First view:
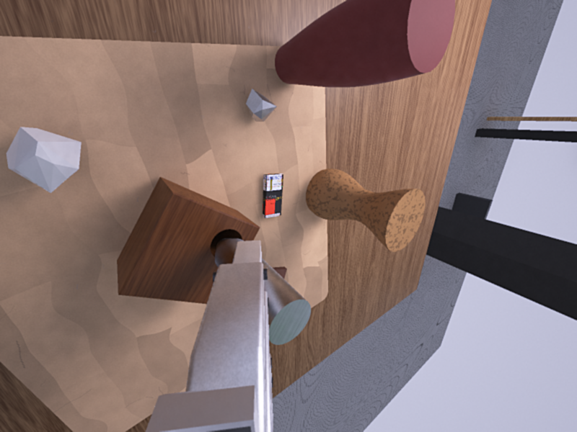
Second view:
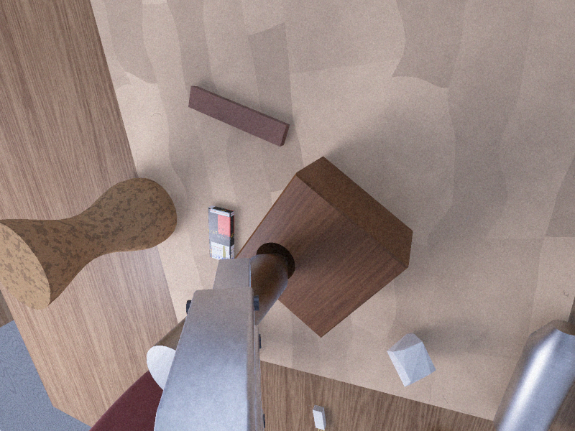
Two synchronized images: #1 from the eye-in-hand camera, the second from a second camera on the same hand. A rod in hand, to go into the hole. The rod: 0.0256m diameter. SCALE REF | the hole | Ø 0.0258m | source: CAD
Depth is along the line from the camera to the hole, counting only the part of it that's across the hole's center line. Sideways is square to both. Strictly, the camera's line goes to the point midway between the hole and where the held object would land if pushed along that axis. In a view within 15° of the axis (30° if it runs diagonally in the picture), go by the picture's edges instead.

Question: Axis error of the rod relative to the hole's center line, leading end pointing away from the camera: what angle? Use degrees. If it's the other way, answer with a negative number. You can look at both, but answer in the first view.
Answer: -1
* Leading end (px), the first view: [224, 245]
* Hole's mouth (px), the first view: [226, 244]
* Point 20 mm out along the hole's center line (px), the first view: [237, 256]
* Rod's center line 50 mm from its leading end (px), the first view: [254, 280]
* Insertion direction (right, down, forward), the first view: [-0.57, -0.32, 0.75]
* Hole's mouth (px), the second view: [275, 262]
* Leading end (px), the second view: [278, 262]
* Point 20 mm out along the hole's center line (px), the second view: [259, 279]
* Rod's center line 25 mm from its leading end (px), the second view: [258, 284]
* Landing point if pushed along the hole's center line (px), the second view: [278, 262]
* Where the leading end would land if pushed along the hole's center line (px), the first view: [224, 245]

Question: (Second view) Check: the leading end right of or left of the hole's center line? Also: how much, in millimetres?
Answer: Right, 1.6 mm

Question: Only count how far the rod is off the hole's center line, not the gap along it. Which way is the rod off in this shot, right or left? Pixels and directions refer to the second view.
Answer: It's off to the right.
